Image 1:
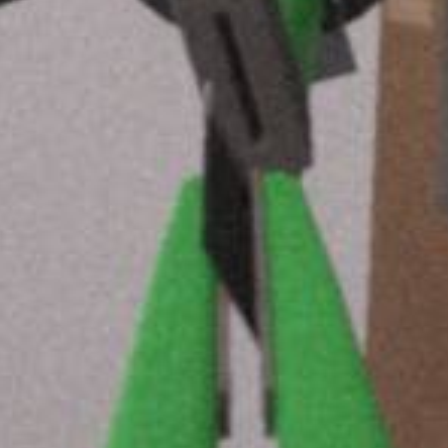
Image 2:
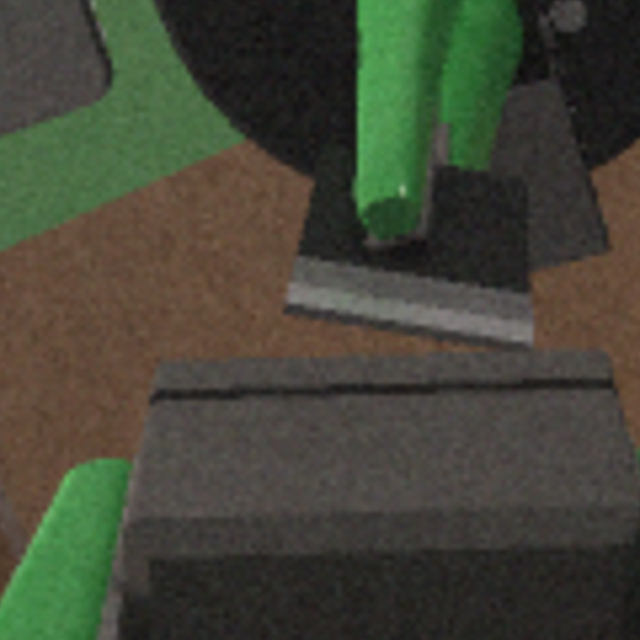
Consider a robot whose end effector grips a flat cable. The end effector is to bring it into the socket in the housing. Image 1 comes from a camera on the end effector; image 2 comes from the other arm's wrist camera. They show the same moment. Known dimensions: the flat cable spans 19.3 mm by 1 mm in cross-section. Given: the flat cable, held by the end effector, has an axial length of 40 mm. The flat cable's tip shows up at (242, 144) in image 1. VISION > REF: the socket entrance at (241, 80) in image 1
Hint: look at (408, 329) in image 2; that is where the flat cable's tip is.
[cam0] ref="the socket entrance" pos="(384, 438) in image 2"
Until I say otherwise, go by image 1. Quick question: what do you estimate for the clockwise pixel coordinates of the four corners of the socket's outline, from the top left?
(213, 15), (228, 11), (269, 144), (254, 148)
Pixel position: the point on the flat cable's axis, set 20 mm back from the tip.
(244, 222)
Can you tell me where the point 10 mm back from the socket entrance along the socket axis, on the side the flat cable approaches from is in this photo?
(239, 106)
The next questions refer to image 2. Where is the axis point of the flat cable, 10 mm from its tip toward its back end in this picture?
(412, 281)
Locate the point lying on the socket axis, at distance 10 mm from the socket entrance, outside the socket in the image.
(383, 375)
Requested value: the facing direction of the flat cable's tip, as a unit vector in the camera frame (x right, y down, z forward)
[-0.04, 0.21, -0.98]
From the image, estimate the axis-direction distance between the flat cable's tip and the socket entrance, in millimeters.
18.1 mm
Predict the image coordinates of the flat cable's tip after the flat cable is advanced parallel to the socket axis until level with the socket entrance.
(413, 436)
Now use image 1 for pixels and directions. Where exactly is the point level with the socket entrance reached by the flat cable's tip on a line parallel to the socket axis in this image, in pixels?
(245, 93)
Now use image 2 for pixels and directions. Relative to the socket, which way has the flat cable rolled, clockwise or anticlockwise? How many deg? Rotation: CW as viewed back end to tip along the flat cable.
Anticlockwise, 10 degrees
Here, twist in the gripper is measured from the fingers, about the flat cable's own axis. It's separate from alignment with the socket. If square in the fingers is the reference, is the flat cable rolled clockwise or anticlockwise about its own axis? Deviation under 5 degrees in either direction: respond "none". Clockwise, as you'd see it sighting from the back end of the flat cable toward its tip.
Anticlockwise
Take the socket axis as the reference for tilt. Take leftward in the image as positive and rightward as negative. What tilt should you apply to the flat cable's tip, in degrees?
-3°
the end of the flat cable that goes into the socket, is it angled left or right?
left
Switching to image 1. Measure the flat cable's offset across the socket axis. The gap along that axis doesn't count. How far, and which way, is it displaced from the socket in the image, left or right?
0.7 mm right
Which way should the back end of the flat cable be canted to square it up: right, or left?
It should be canted left.
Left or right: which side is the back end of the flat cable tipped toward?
Right
